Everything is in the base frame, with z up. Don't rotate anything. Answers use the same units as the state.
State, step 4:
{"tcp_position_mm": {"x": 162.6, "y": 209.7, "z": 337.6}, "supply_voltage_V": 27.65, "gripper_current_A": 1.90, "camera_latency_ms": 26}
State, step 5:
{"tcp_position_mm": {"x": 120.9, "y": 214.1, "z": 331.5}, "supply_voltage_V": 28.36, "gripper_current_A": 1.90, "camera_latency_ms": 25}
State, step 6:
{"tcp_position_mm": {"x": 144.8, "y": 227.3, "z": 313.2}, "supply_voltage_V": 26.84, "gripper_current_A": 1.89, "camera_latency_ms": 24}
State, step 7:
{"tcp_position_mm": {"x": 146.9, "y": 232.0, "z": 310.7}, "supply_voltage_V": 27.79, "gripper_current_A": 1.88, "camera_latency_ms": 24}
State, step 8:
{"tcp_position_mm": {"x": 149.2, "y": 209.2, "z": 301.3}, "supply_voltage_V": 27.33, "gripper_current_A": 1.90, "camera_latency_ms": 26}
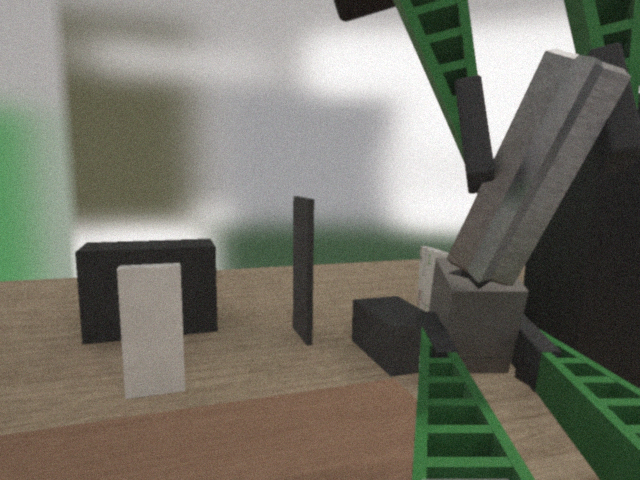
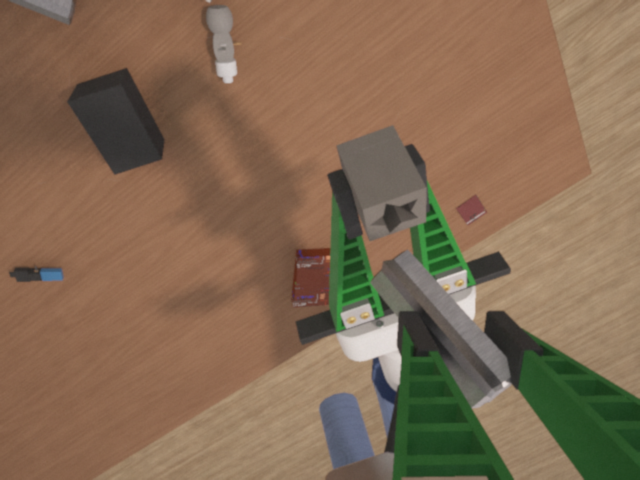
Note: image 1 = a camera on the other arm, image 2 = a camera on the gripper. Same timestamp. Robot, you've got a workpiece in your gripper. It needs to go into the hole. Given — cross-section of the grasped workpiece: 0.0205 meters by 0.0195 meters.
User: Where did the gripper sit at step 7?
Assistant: {"x": 146.9, "y": 232.0, "z": 310.7}
